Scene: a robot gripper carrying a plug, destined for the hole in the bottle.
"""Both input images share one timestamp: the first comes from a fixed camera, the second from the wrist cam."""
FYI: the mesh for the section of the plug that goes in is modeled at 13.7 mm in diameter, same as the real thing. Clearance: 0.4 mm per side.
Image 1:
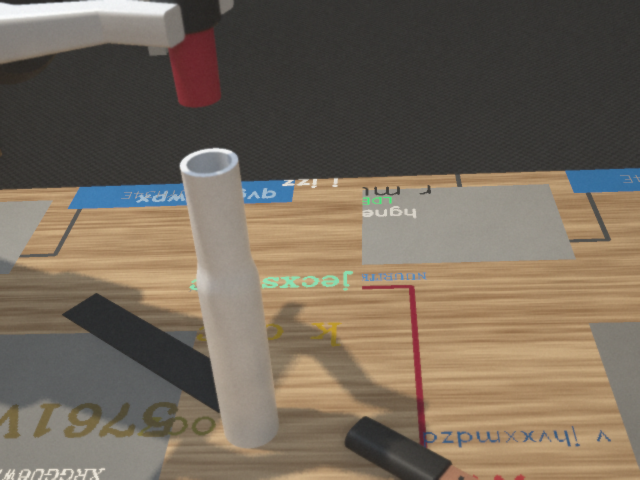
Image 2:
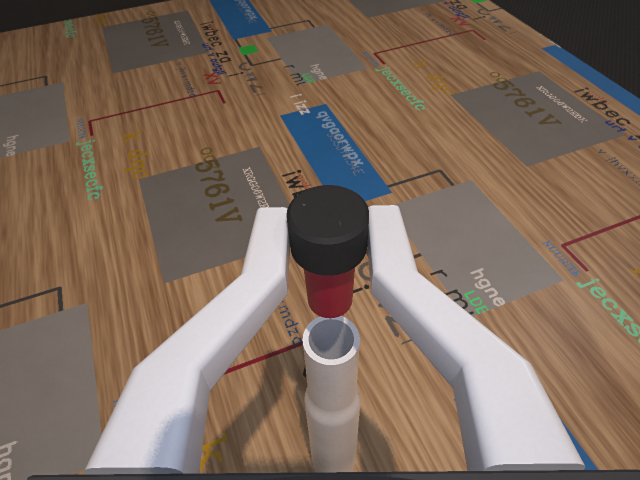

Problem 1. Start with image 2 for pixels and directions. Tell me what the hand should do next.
It's lined up and straight, so guide it straight in.
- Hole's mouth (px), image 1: x=209, y=162
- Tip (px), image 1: x=199, y=98
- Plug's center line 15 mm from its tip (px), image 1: x=192, y=50
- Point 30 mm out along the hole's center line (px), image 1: x=194, y=72
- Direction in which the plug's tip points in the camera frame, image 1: [0.06, 0.83, 0.56]
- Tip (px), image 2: x=330, y=299
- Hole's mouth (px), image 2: x=331, y=338
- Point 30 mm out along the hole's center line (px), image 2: x=330, y=282
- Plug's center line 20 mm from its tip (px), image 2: x=328, y=254
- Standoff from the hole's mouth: 22 mm
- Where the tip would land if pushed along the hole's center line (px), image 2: x=330, y=337
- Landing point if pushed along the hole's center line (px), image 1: x=210, y=162
